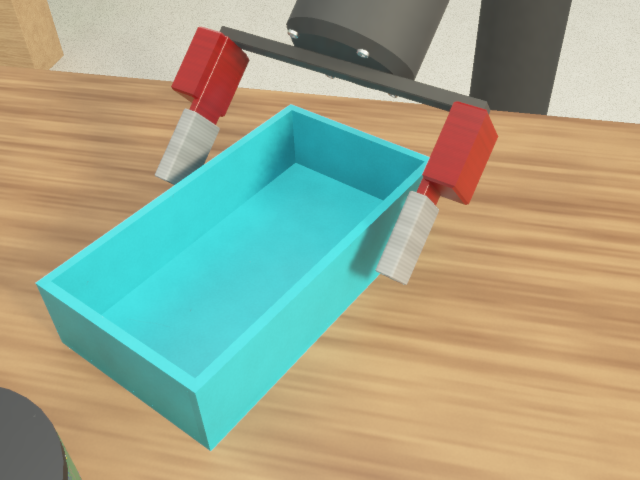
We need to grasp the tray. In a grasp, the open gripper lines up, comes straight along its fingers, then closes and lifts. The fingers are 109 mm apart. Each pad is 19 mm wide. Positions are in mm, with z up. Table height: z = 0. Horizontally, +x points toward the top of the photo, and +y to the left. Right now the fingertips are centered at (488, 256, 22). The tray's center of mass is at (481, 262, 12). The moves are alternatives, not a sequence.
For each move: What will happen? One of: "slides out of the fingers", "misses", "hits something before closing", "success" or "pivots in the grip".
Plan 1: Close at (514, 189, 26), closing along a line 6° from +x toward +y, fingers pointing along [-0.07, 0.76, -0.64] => slides out of the fingers
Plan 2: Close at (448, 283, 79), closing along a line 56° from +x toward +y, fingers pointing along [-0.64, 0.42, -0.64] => misses
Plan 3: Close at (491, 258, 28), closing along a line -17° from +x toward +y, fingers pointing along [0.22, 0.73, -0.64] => hits something before closing
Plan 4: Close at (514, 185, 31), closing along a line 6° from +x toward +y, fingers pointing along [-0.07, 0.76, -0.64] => slides out of the fingers
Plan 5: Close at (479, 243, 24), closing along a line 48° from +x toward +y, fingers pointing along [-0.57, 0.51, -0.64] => hits something before closing
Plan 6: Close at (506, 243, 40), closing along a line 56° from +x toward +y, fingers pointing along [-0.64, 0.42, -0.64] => success
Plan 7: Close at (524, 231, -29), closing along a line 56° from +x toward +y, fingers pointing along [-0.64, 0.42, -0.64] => hits something before closing
